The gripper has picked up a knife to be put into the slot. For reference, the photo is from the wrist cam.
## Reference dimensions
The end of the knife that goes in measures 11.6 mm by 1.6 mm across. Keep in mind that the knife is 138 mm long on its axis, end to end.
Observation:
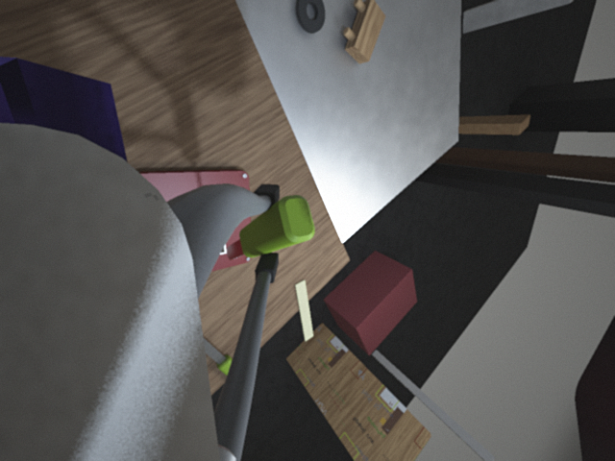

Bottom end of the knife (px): (227, 254)
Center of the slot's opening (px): (222, 246)
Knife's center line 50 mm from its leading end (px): (242, 246)
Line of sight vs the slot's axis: 28°
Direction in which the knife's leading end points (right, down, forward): [-0.50, 0.20, 0.85]
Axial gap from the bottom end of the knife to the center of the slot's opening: 12.4 mm
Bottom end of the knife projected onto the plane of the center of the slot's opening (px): (223, 249)
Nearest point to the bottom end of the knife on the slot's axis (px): (226, 251)
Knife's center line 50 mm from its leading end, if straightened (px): (248, 282)

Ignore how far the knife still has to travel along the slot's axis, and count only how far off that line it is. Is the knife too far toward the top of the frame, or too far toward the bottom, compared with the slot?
Too far toward the bottom

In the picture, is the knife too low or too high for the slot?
It's too low in the picture.

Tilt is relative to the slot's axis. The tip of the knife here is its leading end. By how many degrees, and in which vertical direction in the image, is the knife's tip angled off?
31° down

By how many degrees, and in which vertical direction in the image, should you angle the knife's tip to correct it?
31° up

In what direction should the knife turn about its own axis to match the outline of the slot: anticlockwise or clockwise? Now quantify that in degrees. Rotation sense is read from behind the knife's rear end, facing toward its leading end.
0°
